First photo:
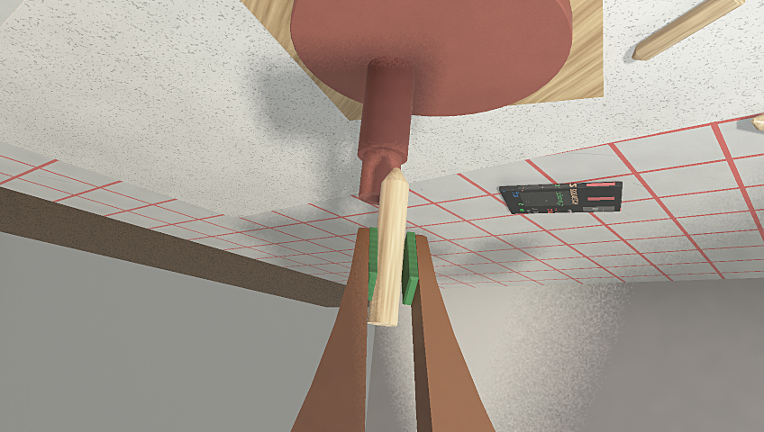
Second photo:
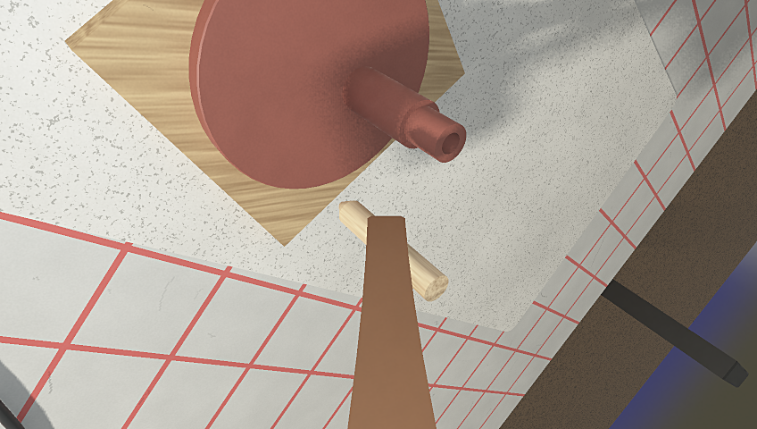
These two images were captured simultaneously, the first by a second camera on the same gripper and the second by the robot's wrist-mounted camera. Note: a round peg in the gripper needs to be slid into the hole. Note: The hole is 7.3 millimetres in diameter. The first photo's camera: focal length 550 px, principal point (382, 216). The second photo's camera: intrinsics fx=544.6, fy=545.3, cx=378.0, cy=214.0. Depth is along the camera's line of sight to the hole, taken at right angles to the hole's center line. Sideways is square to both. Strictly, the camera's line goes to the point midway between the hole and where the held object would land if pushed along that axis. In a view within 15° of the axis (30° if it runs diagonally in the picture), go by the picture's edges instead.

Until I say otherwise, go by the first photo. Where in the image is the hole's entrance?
(378, 198)

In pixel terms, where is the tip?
(396, 169)

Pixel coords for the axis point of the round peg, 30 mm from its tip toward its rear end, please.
(385, 287)

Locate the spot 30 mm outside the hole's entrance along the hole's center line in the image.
(368, 288)

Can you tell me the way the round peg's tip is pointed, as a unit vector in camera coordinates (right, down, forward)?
[0.09, -0.95, 0.29]

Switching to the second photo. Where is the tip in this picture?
(341, 204)

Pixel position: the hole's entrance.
(450, 143)

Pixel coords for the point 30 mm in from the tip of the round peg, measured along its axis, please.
(412, 267)

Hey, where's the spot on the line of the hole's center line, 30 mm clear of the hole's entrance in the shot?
(523, 188)

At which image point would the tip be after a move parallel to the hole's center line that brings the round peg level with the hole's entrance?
(328, 192)

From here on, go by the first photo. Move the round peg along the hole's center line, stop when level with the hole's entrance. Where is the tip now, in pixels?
(398, 145)

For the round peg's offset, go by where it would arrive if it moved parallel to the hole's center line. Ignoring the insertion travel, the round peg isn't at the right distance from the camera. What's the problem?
It's too close to the camera.
